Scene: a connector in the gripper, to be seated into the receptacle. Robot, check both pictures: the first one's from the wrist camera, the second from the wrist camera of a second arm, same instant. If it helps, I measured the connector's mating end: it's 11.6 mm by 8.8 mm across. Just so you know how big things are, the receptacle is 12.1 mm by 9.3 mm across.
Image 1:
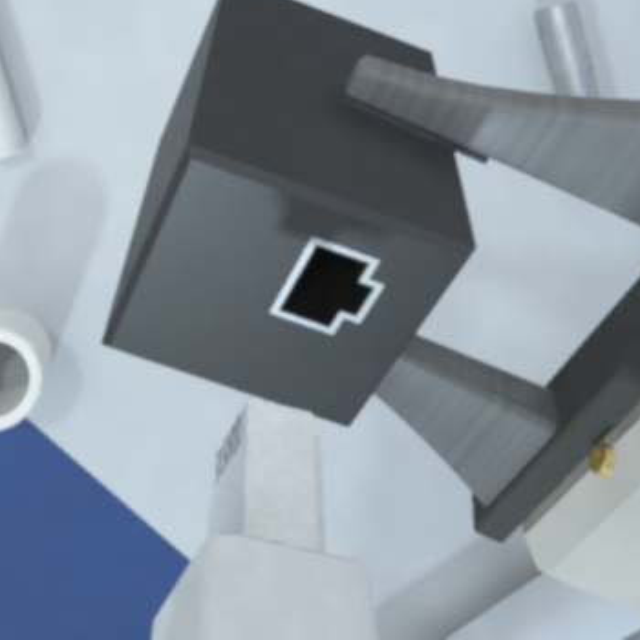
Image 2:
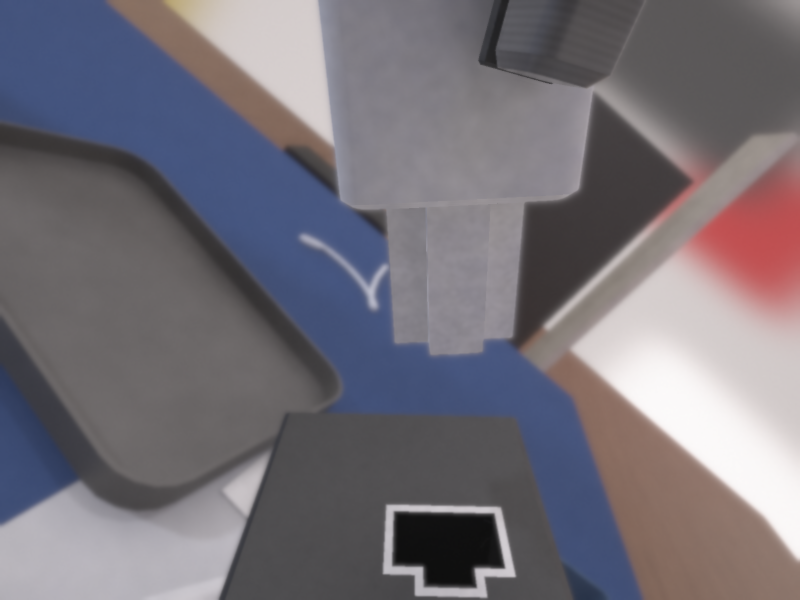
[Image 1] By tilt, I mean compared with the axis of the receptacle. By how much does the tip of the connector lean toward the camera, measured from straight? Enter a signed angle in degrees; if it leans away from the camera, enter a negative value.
5°

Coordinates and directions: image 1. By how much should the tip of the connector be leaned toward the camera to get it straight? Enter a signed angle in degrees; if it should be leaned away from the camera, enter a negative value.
-5°

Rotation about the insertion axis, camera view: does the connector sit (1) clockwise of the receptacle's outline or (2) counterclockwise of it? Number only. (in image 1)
2

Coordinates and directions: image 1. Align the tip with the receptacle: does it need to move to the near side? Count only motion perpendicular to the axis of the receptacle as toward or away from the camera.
No

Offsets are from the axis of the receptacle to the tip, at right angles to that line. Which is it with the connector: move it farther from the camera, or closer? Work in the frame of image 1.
Move it farther from the camera, 1.9 mm.

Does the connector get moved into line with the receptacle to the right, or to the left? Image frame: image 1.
right

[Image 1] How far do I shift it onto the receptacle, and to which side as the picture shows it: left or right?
6.4 mm to the right

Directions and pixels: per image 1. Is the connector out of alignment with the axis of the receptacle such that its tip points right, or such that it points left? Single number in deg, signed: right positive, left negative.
-3

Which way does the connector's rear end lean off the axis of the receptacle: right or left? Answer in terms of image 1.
Right
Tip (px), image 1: (260, 436)
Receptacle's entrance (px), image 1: (323, 287)
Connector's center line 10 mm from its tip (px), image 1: (258, 535)
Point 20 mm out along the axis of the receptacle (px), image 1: (323, 421)
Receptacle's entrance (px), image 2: (446, 538)
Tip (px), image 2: (449, 324)
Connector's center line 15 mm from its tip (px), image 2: (450, 181)
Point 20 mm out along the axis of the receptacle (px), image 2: (458, 393)
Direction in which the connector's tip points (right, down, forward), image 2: [0.05, 0.87, 0.50]
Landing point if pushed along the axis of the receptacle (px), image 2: (438, 491)
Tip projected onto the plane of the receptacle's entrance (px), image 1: (272, 272)

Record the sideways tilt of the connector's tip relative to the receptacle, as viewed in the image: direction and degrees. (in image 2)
Right, 3°

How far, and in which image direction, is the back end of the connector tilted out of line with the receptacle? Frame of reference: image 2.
3° to the left
